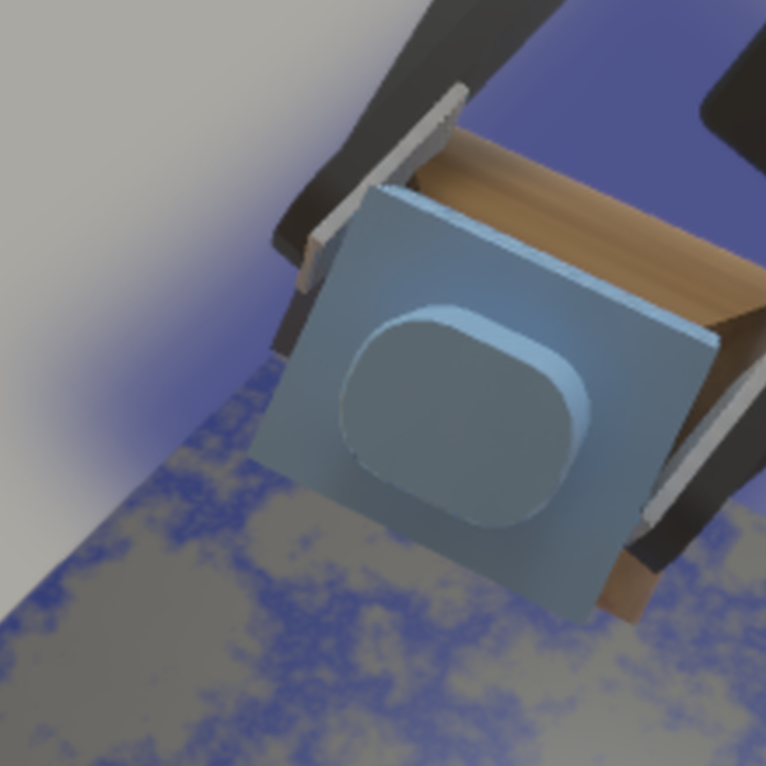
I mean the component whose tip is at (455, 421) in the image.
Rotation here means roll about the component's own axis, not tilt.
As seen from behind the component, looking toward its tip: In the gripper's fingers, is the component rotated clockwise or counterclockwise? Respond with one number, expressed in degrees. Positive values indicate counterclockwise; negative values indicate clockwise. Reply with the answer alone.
-15
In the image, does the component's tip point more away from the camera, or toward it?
toward
